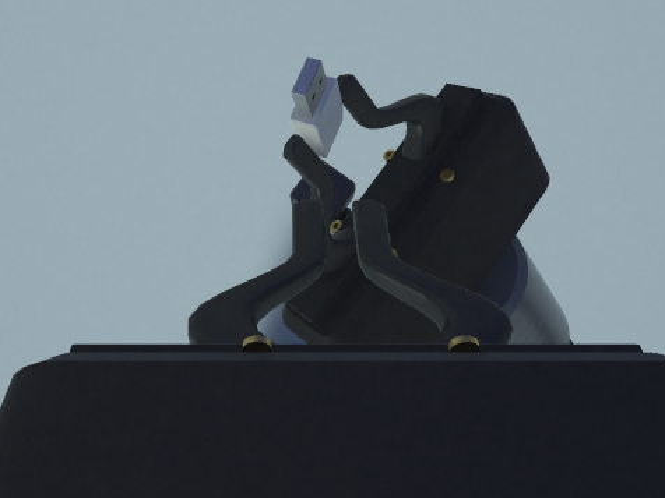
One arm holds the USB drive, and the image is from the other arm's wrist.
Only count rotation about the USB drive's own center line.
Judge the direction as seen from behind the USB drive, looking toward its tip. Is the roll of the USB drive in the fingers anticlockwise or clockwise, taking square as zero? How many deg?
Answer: Clockwise, 15 degrees
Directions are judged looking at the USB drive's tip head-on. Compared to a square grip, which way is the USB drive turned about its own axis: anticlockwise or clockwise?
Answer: Anticlockwise
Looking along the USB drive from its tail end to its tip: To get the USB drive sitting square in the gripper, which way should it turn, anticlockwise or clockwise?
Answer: Anticlockwise
